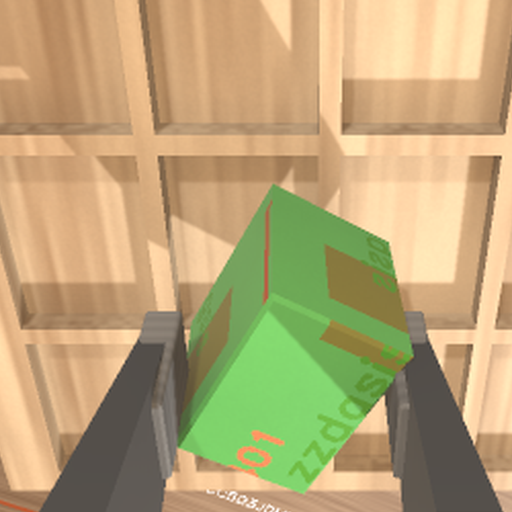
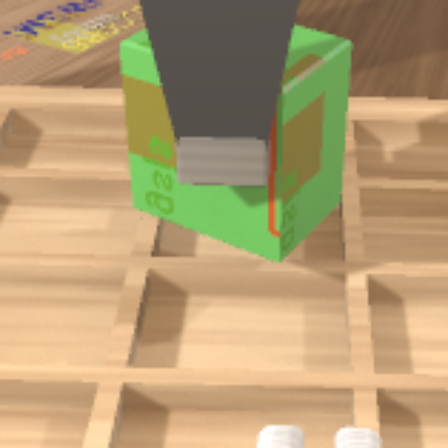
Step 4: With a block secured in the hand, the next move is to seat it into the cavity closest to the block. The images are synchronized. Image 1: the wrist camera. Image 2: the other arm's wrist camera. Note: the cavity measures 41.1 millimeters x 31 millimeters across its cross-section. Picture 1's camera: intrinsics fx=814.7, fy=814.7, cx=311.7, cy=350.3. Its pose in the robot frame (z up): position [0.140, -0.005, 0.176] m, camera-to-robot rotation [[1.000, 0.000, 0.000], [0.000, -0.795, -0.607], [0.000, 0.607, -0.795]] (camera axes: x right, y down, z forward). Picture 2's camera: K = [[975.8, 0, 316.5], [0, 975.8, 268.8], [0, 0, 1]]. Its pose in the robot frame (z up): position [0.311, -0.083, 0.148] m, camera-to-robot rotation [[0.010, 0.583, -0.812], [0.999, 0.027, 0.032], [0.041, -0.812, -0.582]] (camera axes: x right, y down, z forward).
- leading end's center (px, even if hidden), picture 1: (287, 281)
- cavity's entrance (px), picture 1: (243, 248)
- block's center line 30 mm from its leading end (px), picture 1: (288, 375)
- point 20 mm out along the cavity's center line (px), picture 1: (236, 302)
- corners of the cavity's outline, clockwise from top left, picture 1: (157, 155), (318, 155), (317, 329), (178, 329)
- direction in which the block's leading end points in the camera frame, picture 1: [-0.03, -0.60, 0.80]
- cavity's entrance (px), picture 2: (251, 219)
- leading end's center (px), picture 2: (238, 207)
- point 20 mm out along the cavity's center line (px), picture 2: (252, 139)
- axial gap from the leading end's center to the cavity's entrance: 8.7 mm
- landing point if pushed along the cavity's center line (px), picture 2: (238, 241)
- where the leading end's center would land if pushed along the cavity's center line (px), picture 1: (288, 259)

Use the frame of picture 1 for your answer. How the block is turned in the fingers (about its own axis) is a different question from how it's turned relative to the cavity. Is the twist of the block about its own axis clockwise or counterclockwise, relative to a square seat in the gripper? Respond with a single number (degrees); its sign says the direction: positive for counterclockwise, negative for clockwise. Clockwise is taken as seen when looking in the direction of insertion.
-30

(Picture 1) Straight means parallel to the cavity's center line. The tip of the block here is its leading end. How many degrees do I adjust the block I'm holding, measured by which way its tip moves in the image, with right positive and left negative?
2°

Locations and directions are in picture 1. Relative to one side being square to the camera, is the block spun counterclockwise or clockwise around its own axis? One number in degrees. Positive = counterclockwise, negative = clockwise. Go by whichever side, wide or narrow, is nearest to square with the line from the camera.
-30

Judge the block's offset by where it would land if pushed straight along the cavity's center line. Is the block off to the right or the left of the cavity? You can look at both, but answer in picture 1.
It's off to the right.

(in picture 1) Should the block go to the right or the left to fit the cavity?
It should go to the left.

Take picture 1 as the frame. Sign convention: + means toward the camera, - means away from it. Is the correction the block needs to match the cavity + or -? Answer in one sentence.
The correction is +.

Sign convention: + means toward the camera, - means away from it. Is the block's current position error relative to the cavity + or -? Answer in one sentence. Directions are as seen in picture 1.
The error is -.

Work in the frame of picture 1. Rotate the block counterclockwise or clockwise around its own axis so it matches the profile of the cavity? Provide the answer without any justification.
counterclockwise

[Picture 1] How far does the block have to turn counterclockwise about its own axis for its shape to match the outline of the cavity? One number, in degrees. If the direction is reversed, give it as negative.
30

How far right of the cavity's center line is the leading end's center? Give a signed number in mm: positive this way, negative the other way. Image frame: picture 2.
-2.9

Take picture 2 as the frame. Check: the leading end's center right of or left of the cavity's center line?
left
